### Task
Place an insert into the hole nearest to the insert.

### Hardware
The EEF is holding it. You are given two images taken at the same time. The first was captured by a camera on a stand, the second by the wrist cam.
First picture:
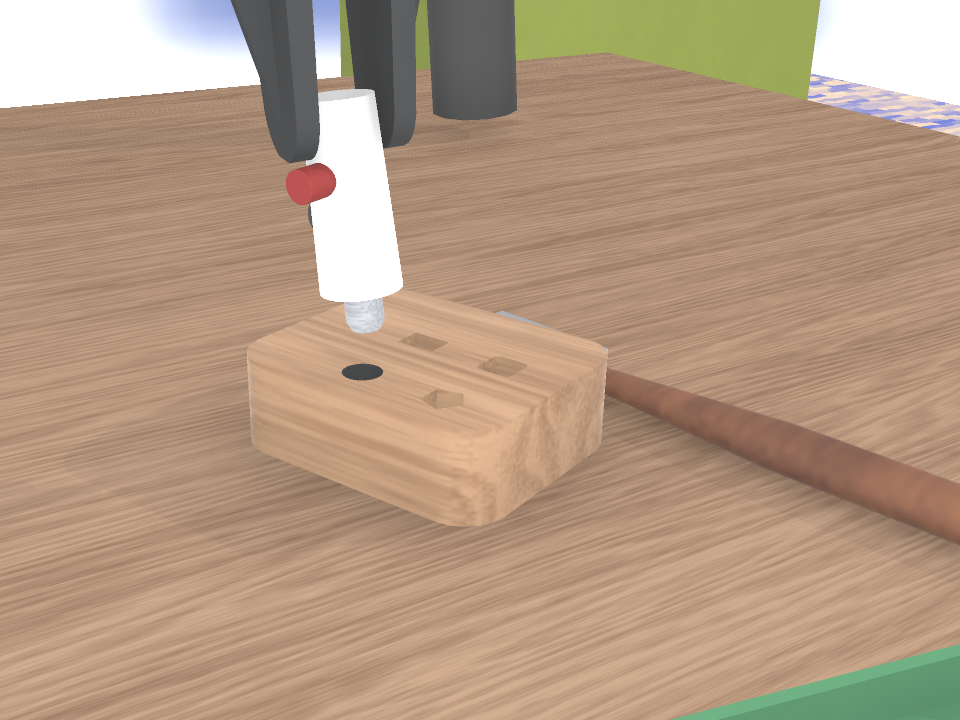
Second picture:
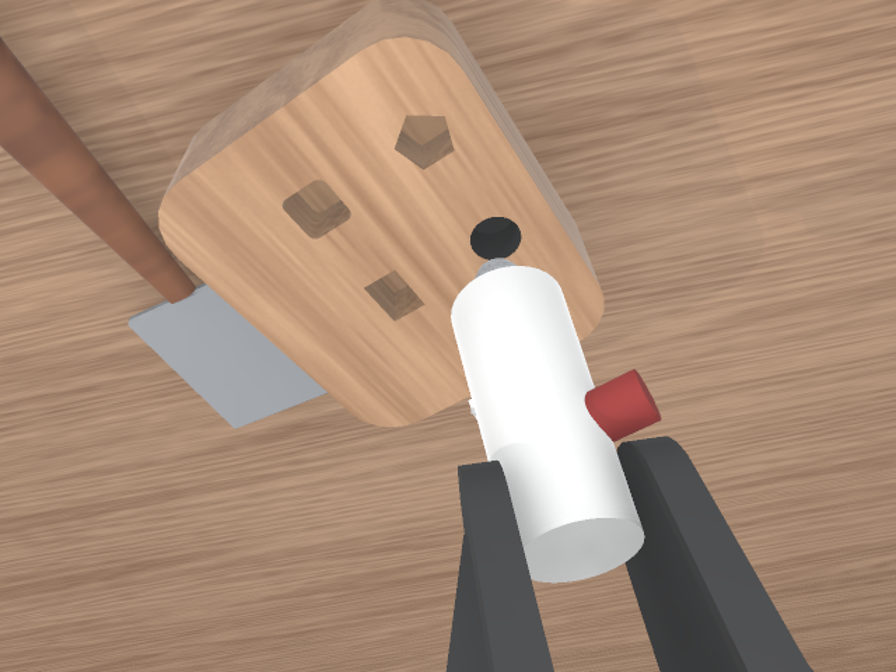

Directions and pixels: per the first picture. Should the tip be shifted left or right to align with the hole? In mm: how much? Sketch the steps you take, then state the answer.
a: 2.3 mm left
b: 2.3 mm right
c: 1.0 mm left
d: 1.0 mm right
Tip at (366, 328), hole at (362, 371)
Gap along the axis ≈ 10.4 mm
Pushed straight in, it lands at (367, 371)
Its miss has a component of 4.7 px right
Scale that way ≈ 4.48 px/mm
Offset = 4.7 / 4.48 = 1.0 mm
Answer: c
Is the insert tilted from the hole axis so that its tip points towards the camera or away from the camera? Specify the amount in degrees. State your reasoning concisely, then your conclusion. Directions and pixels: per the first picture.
Tip at (366, 328)
50 mm back along its center line: (337, 100)
If it were straight, that would be at (364, 101)
The difference has a component of 3.1 px away from the camera
At about 1.0 px/mm, that's 3.1 / 1.0 = 3.1 mm
Its rear end leans asin(3.1 / 50) = 4° that way, so its tip points towards the camera
Answer: towards, 4 degrees
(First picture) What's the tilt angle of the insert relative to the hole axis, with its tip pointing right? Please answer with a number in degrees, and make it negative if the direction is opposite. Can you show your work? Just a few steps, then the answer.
Tip at (366, 328)
50 mm back along its center line: (337, 100)
If it were straight, that would be at (364, 101)
The difference has a component of 26.6 px left
At about 4.89 px/mm, that's 26.6 / 4.89 = 5.4 mm
Its rear end leans asin(5.4 / 50) = 6° that way, so its tip points right
Answer: 6
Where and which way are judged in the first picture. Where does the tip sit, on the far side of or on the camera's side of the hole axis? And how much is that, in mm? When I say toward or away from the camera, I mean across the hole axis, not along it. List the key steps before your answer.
The first picture: tip at (366, 328), hole at (362, 371)
The second picture: tip at (496, 272), hole at (495, 239)
Let g be the gap along the axis, d the offset away from the first picture's camera, and s the offset to the right in the first picture
s ≈ 1.0 mm
In the first picture it looks 9.6 mm out along the axis: 0.91 g + 0.41 d = 9.6
In the second picture it looks -1.1 mm across the axis (right is positive): -0.49 d - 0.87 s = -1.1
Solving: g = 10.3 mm, d = 0.5 mm
Answer: far side, 0.5 mm
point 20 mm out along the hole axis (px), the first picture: (361, 287)
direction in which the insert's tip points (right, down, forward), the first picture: [0.09, 0.93, 0.35]
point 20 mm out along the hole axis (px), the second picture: (510, 307)
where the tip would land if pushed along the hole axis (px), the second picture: (489, 239)
